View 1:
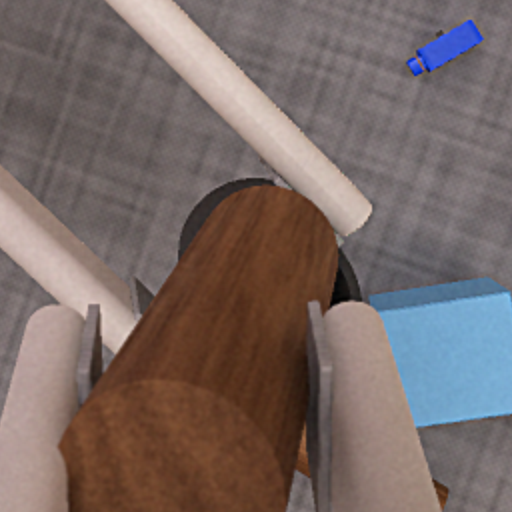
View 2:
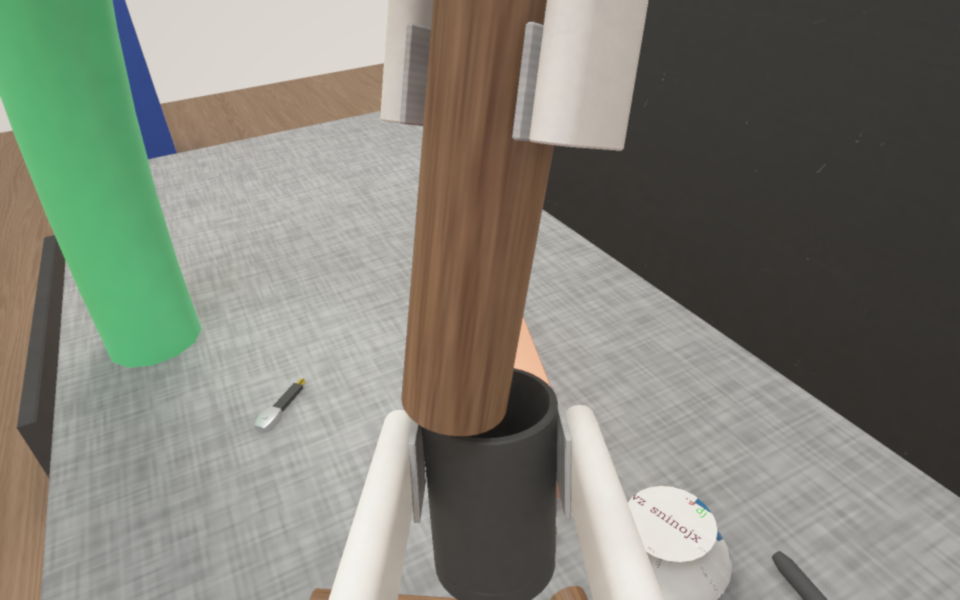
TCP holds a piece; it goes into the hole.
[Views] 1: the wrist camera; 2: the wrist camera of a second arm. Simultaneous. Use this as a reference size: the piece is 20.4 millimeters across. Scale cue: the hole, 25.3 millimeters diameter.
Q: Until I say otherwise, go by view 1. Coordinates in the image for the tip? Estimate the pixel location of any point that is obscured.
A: (268, 253)
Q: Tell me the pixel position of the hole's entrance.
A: (268, 310)
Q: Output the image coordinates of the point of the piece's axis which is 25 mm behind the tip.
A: (246, 303)
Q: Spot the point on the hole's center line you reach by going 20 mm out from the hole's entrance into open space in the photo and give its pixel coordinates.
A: (275, 345)
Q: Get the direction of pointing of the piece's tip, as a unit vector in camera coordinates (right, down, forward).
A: [0.20, -0.15, 0.97]
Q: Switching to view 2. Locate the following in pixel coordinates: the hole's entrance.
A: (488, 400)
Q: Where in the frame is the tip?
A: (454, 400)
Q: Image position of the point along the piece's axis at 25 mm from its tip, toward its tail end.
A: (469, 286)
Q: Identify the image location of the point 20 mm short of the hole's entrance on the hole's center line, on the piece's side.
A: (484, 313)
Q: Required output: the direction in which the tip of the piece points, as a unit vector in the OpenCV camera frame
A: [-0.12, 0.87, 0.48]
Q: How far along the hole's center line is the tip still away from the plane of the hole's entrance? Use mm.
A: 5 mm
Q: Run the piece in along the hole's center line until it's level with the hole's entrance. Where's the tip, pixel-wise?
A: (455, 422)
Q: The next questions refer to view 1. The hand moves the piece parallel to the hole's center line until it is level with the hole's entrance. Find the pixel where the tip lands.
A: (266, 247)
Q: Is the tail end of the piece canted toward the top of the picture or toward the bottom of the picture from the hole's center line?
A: Down
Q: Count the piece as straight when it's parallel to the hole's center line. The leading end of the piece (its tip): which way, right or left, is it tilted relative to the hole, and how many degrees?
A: Right, 9°
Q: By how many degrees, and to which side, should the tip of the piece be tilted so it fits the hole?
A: 9° to the left
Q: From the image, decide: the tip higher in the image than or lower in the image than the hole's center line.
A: Higher
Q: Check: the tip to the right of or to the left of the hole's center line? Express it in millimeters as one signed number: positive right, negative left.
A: 0
